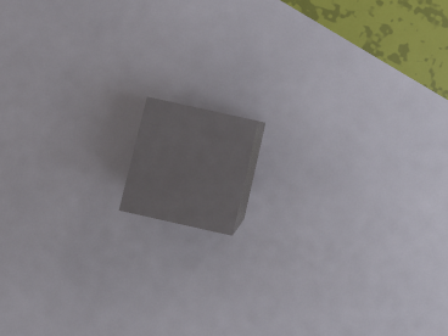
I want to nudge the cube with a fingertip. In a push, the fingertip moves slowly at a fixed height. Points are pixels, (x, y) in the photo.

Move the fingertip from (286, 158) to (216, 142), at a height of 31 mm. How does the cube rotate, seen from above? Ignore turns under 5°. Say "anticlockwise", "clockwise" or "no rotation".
anticlockwise

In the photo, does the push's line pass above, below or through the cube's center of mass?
Above it

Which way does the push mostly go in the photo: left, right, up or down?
left
